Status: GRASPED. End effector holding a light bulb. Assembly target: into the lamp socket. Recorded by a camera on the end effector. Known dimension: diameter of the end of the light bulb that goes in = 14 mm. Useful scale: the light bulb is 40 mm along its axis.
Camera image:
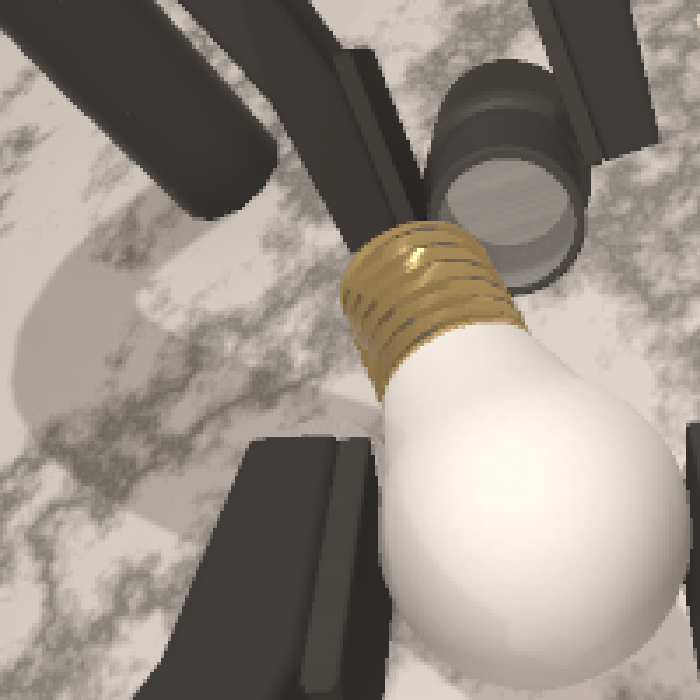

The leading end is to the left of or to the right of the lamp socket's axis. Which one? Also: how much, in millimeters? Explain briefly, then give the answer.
Leading end at (412, 278), lamp socket at (507, 224)
Gap along the axis ≈ 29.1 mm
Pushed straight in, it lands at (432, 180)
Its miss has a component of 78.8 px left
Scale that way ≈ 9.01 px/mm
Offset = 78.8 / 9.01 = 8.7 mm
Answer: 8.7 mm left
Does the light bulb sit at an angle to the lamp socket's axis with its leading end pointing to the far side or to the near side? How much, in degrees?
18° to the near side
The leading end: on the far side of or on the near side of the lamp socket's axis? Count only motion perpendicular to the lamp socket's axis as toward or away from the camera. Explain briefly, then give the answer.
Leading end at (412, 278), lamp socket at (507, 224)
Gap along the axis ≈ 29.1 mm
Pushed straight in, it lands at (432, 180)
Its miss has a component of 35.6 px to the near side
Scale that way ≈ 8.58 px/mm
Offset = 35.6 / 8.58 = 4.1 mm
Answer: Near side
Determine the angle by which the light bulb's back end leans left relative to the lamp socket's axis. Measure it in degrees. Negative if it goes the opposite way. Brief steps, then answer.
Leading end at (412, 278)
30 mm back along its center line: (540, 540)
If it were straight, that would be at (375, 449)
The difference has a component of 175.5 px right
At about 14.5 px/mm, that's 175.5 / 14.5 = 12.1 mm
Its back end leans asin(12.1 / 30) = 24° that way, so its leading end points left
Answer: -24
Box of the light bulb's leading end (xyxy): [337, 217, 482, 335]
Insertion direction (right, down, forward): [-0.02, -0.43, 0.90]
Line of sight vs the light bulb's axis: 44°
